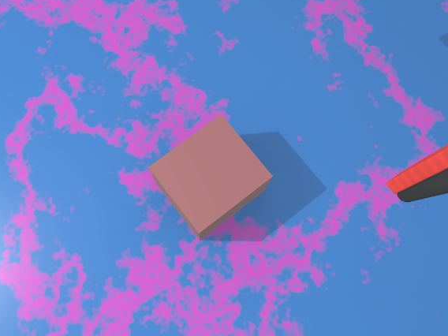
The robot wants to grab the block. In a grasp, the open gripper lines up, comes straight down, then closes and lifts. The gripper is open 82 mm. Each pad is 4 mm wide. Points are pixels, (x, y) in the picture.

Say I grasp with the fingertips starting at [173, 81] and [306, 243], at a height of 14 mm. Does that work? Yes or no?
Yes
